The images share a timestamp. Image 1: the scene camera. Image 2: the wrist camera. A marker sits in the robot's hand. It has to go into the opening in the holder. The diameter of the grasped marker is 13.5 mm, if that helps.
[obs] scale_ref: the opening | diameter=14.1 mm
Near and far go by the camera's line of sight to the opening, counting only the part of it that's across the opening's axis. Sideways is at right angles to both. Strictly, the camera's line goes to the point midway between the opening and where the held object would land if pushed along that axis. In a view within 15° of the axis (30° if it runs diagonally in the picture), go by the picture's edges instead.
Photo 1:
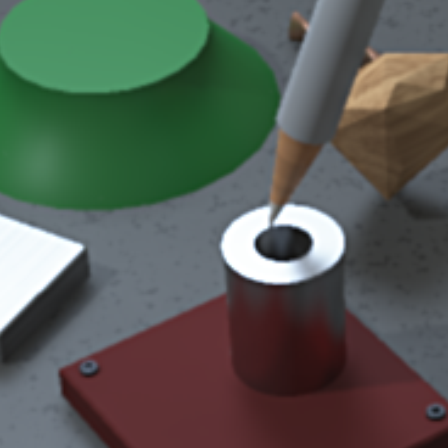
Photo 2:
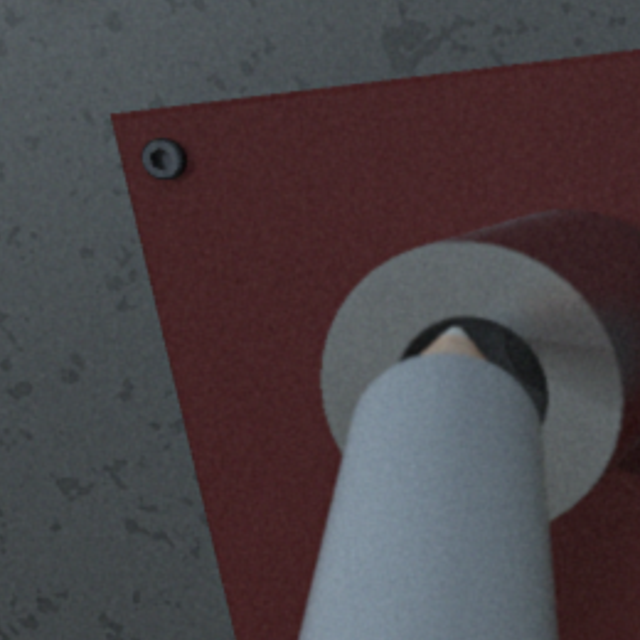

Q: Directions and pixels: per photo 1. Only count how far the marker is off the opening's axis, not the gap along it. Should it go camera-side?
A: Yes.
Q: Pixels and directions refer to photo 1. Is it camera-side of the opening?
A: No.
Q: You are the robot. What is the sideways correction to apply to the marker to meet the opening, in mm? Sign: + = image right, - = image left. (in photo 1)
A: +2.8 mm
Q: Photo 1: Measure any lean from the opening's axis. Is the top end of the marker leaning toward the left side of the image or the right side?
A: Right side
